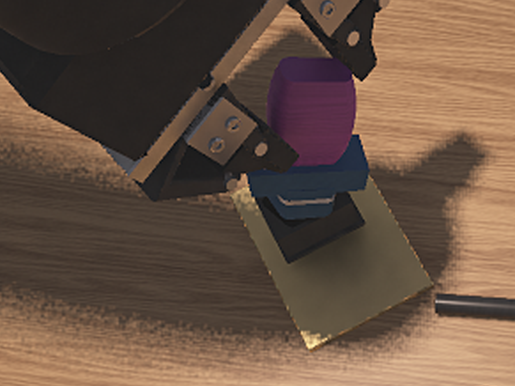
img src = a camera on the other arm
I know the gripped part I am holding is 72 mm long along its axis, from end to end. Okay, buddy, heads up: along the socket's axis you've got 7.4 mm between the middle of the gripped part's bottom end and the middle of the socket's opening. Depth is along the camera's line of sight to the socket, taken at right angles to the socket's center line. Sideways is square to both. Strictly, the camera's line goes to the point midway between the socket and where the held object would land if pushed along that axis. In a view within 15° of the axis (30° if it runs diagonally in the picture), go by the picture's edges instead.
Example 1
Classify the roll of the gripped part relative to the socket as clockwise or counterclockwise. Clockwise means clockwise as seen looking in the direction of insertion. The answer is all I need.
clockwise

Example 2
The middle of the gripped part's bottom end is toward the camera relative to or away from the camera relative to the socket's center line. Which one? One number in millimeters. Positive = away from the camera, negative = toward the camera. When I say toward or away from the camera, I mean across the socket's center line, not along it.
-4.9

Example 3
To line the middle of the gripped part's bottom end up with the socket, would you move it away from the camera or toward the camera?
away

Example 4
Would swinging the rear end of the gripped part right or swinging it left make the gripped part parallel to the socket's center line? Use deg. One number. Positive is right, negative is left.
-21

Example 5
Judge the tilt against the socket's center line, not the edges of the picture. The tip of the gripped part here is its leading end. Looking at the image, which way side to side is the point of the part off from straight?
Left
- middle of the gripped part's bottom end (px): [302, 200]
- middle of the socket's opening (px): [302, 200]
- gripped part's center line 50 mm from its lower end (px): [311, 118]
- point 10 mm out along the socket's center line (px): [296, 189]
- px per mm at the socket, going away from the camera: 1.9
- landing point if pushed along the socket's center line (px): [307, 208]
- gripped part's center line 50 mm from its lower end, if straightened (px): [263, 132]
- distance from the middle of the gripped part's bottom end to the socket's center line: 4.9 mm
